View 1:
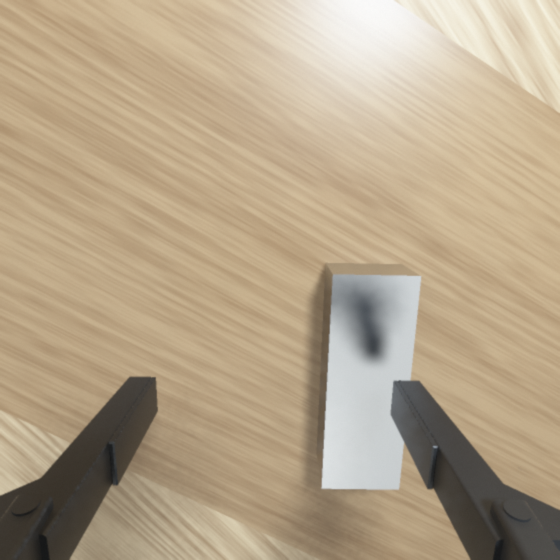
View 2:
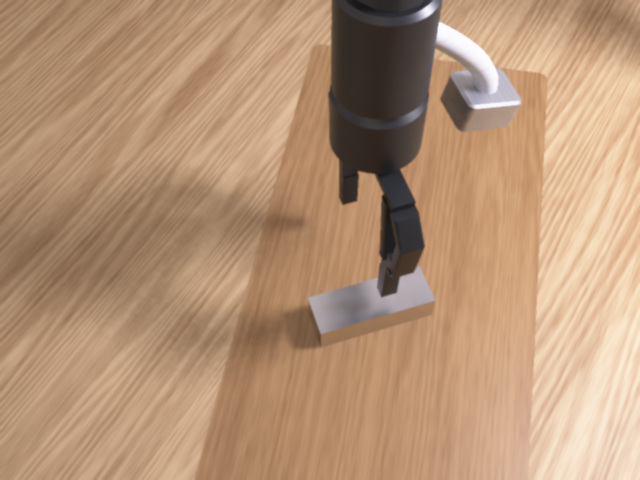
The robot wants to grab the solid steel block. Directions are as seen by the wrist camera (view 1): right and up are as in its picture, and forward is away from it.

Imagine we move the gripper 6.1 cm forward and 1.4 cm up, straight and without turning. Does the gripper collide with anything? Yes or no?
Yes

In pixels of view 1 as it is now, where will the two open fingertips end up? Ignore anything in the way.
[195, 328] and [355, 330]
